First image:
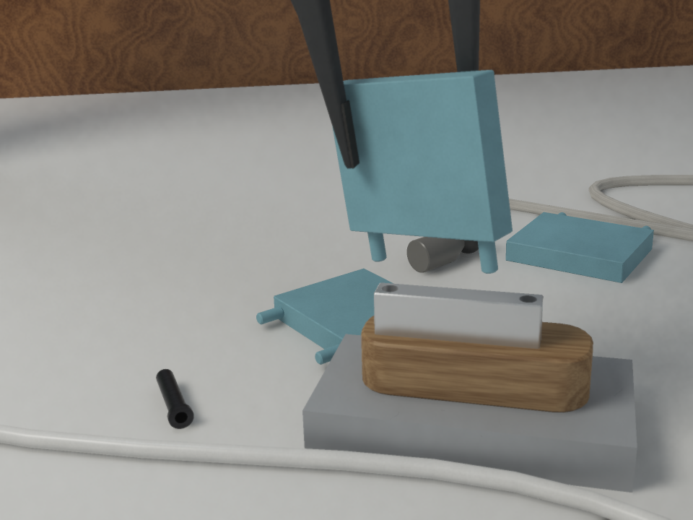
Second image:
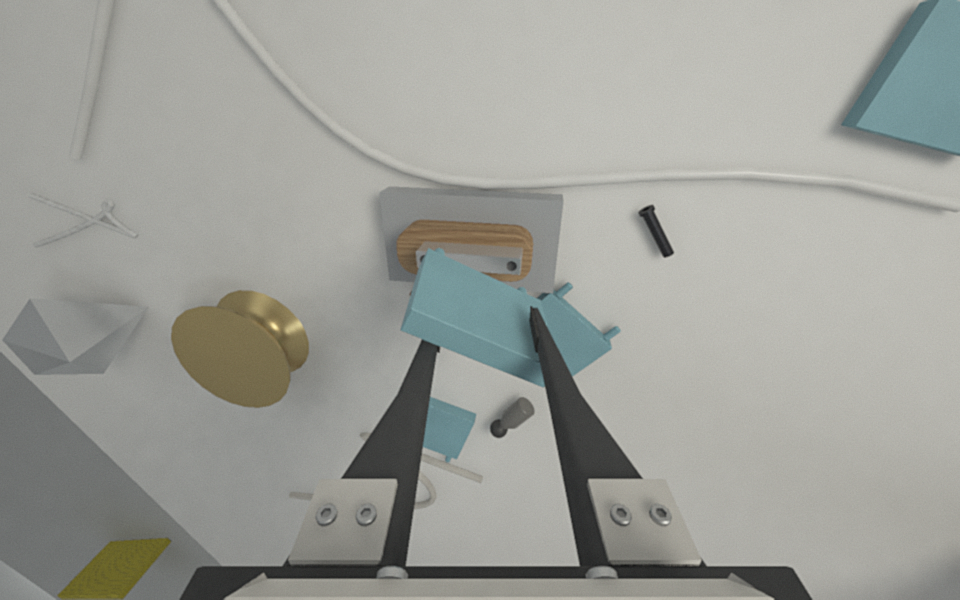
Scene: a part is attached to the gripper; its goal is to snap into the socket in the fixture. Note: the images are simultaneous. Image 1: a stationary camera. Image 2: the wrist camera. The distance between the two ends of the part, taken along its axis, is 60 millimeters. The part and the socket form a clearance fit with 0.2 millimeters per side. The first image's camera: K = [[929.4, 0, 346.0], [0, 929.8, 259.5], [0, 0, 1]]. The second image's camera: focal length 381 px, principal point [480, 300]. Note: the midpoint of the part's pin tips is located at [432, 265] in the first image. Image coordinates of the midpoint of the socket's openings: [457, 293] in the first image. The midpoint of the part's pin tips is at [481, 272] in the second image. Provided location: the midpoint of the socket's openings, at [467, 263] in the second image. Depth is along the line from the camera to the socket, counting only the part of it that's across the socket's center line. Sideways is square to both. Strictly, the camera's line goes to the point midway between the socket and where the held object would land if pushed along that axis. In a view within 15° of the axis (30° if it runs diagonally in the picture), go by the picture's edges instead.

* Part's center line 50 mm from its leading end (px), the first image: [409, 112]
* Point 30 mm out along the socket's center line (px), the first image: [459, 205]
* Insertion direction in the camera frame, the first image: [0.03, 0.93, 0.38]
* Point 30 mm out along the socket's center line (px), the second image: [455, 289]
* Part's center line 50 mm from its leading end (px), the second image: [481, 333]
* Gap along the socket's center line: 0.91 cm
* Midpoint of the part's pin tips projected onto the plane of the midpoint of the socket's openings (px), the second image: [484, 264]
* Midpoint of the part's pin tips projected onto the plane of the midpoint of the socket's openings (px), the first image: [431, 291]
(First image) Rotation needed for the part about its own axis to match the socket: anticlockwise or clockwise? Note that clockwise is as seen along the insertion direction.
Anticlockwise
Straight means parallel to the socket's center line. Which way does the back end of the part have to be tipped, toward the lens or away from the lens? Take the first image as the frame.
Toward the lens
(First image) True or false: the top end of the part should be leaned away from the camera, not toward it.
False
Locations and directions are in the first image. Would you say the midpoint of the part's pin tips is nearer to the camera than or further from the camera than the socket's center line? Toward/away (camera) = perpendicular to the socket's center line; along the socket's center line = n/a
Further
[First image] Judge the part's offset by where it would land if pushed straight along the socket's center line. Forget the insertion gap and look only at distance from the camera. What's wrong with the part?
Too far from the camera.
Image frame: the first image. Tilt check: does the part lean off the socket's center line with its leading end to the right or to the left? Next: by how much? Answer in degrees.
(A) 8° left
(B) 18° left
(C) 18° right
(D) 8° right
D
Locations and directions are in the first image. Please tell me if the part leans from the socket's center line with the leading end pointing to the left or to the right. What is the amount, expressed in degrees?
Right, 8°
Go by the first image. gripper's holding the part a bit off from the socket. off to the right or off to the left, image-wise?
to the left
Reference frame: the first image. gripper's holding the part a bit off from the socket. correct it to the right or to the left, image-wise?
to the right
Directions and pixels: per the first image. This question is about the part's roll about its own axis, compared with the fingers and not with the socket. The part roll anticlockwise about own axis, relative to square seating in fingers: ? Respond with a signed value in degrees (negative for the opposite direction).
-28
